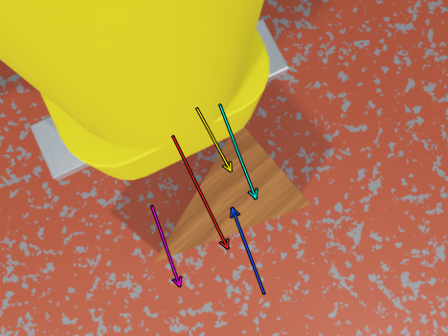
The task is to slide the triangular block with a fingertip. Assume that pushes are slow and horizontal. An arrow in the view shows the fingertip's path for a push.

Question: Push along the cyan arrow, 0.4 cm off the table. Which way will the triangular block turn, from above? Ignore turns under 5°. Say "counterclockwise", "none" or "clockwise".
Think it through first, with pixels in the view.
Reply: The push goes from (220, 105) to (255, 198).
In the view, it goes mostly down.
The center of mass is at (231, 197).
The push's line passes right of the center of mass.
Pushing down, right of the center of mass, turns it clockwise.
Answer: clockwise
